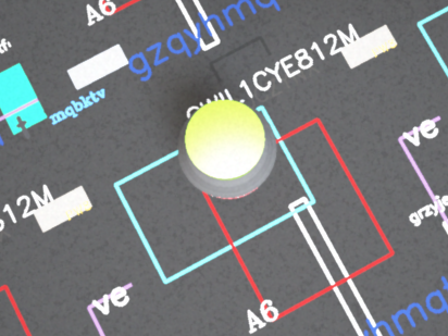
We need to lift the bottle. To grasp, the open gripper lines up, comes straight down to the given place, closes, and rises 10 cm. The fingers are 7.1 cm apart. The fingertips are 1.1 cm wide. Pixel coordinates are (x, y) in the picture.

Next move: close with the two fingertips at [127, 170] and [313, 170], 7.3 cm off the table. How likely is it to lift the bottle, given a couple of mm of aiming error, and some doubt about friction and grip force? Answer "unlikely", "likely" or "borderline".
borderline
